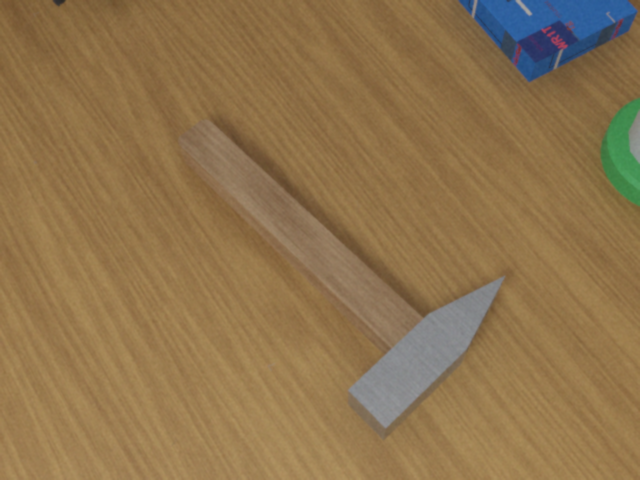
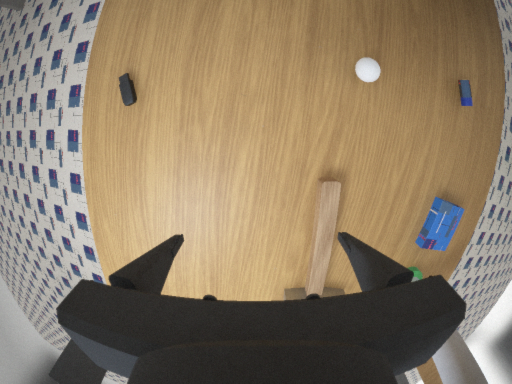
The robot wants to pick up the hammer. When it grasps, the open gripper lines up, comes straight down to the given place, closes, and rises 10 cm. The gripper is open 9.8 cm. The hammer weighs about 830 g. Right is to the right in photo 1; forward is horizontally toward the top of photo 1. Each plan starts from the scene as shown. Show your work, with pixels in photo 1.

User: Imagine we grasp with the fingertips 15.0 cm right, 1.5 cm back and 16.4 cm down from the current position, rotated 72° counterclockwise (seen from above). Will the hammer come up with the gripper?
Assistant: Open fingertips: [261, 170] and [321, 286]
Their height above the table: 1.5 cm
Way in: a finger hits the hammer at [325, 281].
Answer: No.

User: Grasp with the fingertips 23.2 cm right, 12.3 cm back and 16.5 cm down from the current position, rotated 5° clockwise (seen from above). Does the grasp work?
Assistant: Open fingertips: [360, 433] and [479, 334]
Their height above the table: 1.3 cm
Way in: a finger hits the hammer at [481, 321].
Answer: No.
